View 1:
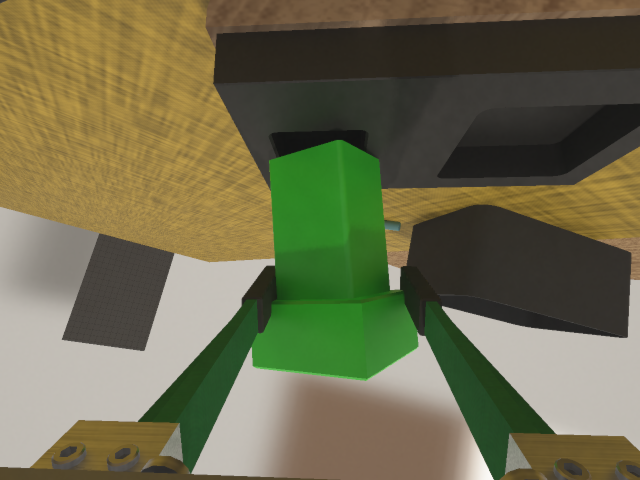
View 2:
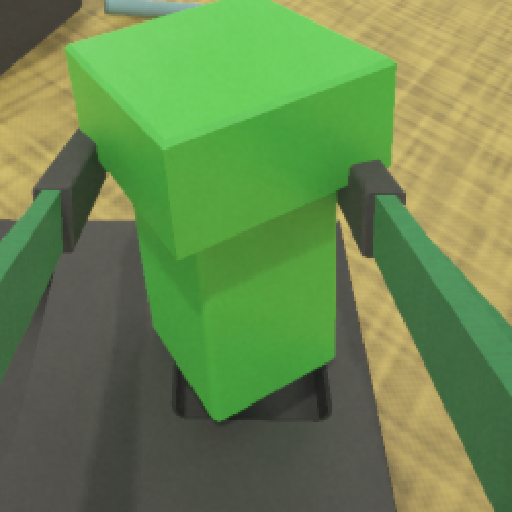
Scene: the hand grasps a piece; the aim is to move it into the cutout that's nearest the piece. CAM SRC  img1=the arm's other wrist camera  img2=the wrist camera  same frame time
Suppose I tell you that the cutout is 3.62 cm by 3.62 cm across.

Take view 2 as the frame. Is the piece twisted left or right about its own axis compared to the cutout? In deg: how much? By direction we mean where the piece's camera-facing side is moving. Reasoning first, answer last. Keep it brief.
Across its leading end, its midline runs from (180, 368) to (295, 309)
Matched to the cutout, that would run from (172, 340) to (309, 336)
So it's rolled about 31° right
Answer: right, 31°
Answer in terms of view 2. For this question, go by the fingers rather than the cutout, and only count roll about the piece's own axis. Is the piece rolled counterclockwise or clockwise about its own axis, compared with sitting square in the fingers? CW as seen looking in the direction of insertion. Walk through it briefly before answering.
Across its leading end, its midline runs from (180, 368) to (295, 309)
Square in the fingers, that would run from (172, 340) to (309, 336)
So it's rolled about 30° counterclockwise
Answer: counterclockwise
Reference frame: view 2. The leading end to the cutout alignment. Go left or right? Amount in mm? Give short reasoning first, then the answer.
Leading end at (240, 338), cutout at (248, 346)
Gap along the axis ≈ 2.9 mm
Pushed straight in, it lands at (240, 344)
Its miss has a component of 8.6 px left
Scale that way ≈ 3.9 px/mm
Offset = 8.6 / 3.9 = 2.2 mm
Answer: right, 2.2 mm
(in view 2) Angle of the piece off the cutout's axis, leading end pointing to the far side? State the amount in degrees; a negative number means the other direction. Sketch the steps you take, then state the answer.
If it were straight, the piece would be seen about 34° from end-on
It's seen about 41° from end-on
Its back end leans 41 - 34 = 7° to the far side, so its leading end points to the near side
Answer: -7
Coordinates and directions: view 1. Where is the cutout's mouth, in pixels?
(320, 154)
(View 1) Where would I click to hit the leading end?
(325, 160)
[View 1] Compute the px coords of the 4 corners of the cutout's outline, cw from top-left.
(269, 133), (366, 131), (361, 170), (284, 172)
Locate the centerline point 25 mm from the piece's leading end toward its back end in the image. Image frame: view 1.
(329, 219)
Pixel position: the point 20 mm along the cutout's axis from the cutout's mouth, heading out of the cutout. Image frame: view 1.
(320, 199)
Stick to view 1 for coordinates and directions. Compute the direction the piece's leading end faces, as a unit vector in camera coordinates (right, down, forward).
[-0.07, -0.99, 0.09]
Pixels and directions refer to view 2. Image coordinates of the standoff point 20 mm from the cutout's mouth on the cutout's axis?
(249, 297)
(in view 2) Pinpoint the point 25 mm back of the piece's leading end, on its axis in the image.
(234, 264)
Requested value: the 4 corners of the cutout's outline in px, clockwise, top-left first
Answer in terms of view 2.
(181, 287), (311, 289), (329, 417), (174, 414)
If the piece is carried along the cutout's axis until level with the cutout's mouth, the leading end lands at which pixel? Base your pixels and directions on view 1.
(325, 154)
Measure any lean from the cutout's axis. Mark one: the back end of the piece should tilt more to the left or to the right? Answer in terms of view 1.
left
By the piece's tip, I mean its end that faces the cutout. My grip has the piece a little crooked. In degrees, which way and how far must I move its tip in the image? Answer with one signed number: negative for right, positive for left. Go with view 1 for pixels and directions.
-4°
